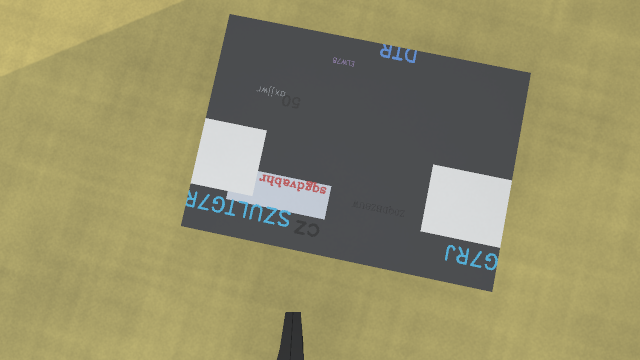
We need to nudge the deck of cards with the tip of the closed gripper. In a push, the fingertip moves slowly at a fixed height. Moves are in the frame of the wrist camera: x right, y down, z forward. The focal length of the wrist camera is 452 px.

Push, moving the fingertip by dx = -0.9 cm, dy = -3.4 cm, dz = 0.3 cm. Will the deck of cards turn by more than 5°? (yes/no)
yes

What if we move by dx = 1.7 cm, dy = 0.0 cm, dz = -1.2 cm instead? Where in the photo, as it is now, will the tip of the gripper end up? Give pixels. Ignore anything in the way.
(359, 339)

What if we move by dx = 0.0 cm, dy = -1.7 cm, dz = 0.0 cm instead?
(294, 265)
